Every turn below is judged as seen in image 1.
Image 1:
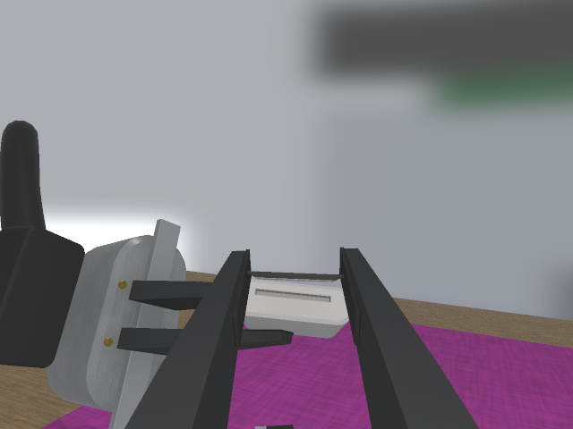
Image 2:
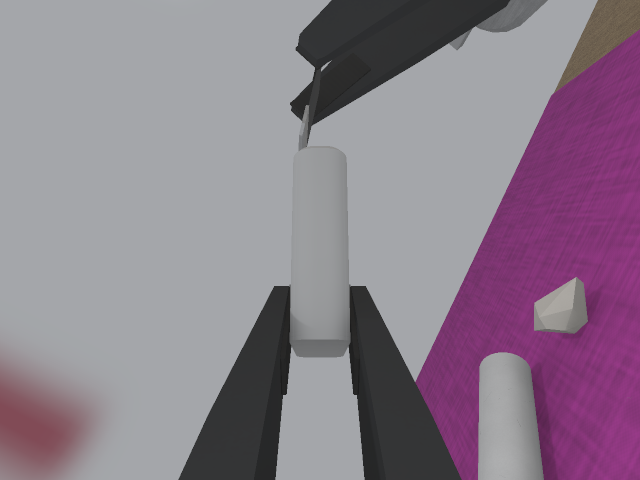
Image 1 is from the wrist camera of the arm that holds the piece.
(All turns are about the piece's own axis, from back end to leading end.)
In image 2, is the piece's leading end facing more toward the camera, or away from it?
Toward
